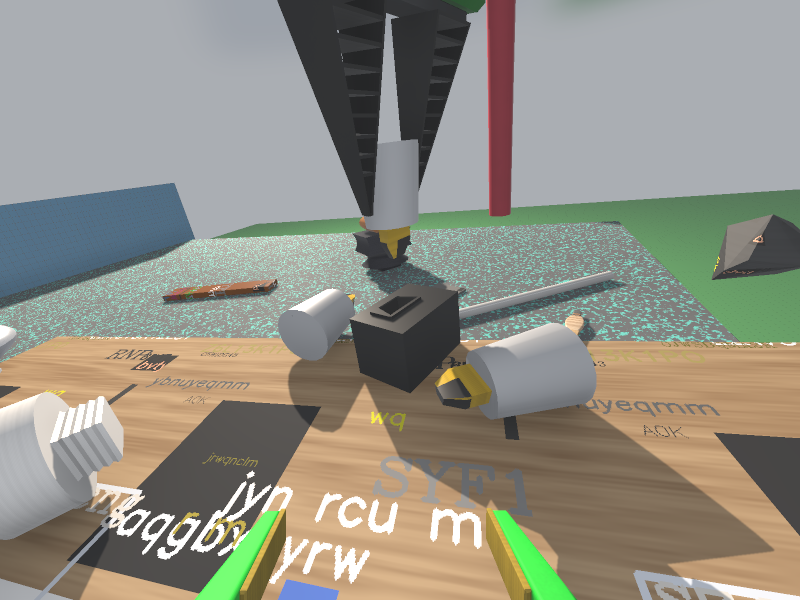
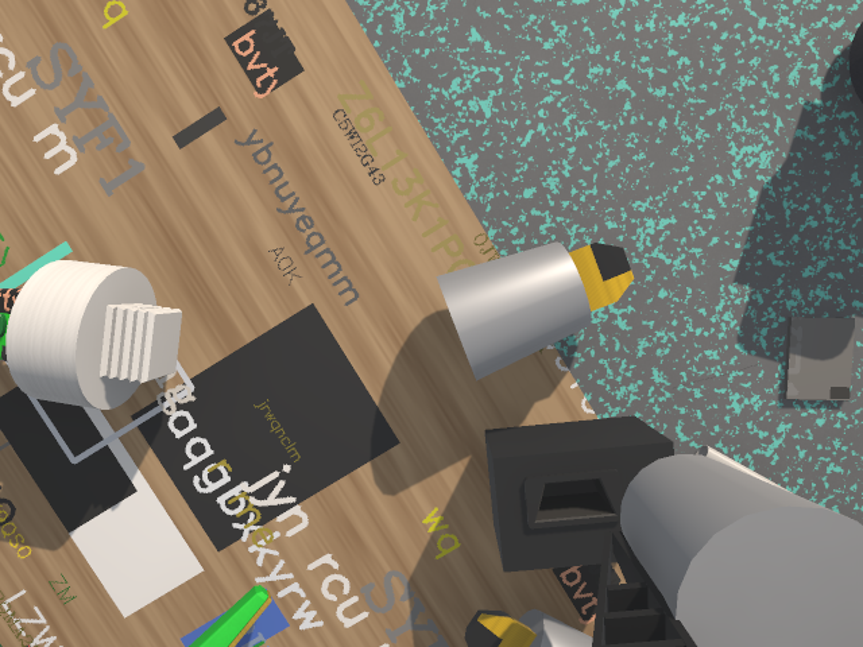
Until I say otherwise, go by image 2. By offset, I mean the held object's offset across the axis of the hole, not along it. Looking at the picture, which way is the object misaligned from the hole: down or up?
Up

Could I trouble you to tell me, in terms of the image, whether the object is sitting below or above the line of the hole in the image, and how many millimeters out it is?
Above, 12.5 mm

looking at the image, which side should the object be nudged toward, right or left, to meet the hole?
left
